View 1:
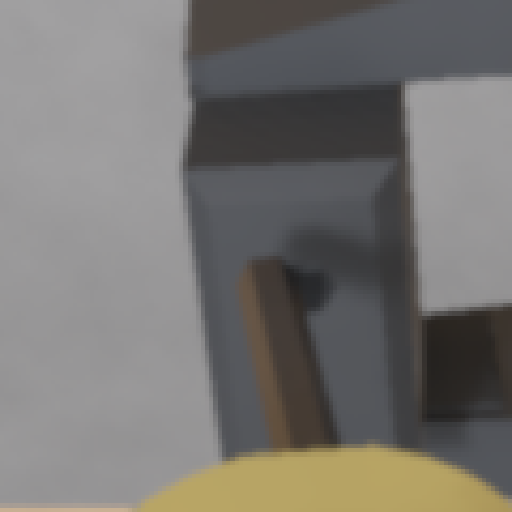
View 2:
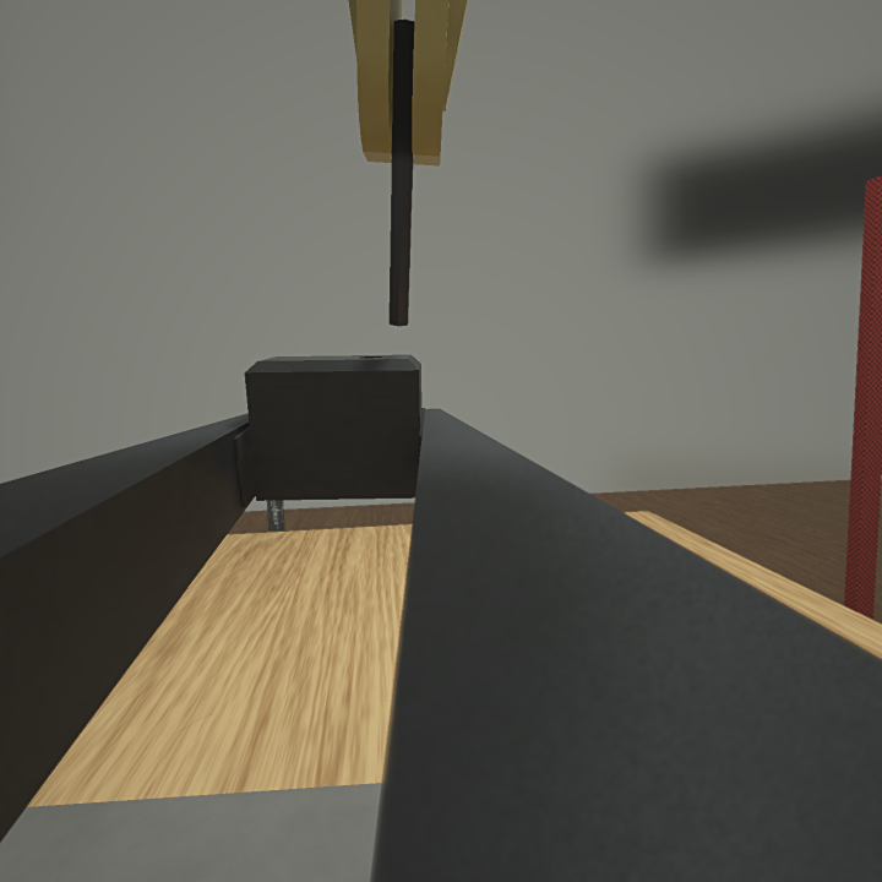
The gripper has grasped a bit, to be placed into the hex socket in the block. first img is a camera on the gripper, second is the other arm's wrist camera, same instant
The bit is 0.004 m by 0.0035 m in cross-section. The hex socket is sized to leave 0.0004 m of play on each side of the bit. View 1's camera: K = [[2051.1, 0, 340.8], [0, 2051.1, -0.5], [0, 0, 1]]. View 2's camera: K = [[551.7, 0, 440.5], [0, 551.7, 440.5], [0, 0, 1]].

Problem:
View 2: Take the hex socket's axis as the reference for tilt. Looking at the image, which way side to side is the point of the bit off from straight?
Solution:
Left
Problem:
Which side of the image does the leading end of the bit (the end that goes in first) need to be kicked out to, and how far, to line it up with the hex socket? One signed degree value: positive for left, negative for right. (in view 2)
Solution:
-3°
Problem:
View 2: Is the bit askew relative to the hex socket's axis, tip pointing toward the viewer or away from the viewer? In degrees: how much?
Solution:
11° away
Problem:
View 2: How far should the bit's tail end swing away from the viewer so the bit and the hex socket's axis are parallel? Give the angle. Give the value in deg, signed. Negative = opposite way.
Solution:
11
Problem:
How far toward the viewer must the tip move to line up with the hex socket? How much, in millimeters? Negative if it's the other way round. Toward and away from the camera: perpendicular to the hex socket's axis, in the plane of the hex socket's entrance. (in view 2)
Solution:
1.2
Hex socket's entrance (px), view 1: (302, 288)
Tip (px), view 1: (265, 278)
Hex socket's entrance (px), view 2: (370, 357)
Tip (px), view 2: (398, 324)
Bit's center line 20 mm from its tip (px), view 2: (401, 208)
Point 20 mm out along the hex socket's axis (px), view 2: (365, 244)
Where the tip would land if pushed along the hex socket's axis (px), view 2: (399, 356)
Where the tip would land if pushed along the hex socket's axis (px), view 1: (270, 227)
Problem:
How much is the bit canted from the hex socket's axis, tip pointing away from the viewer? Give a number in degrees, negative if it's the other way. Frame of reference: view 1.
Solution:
6
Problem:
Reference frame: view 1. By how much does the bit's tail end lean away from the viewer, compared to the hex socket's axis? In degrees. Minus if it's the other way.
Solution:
-6
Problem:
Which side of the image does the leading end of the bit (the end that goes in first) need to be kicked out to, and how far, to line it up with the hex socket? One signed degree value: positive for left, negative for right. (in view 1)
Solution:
-10°
